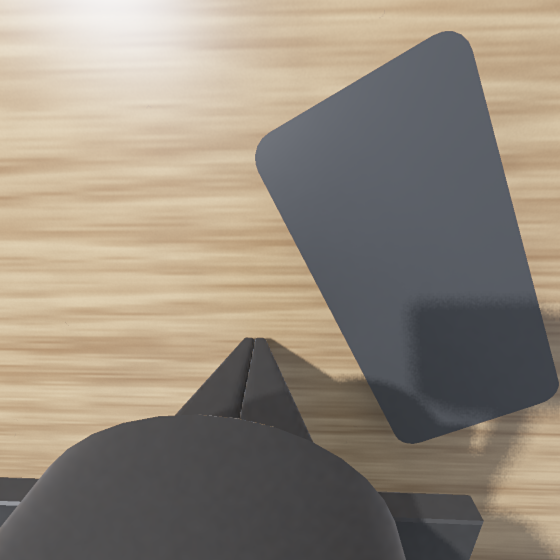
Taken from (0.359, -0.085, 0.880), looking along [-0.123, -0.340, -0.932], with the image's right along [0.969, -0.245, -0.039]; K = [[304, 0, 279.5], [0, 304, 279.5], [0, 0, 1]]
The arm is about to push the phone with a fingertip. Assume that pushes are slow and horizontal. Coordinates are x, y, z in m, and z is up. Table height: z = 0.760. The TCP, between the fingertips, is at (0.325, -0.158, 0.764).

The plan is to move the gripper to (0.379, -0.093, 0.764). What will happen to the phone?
It slides, and turns clockwise by about 25° (seen from above).

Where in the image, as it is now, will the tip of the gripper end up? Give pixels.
(351, 172)

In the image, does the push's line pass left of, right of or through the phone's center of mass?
Left of it
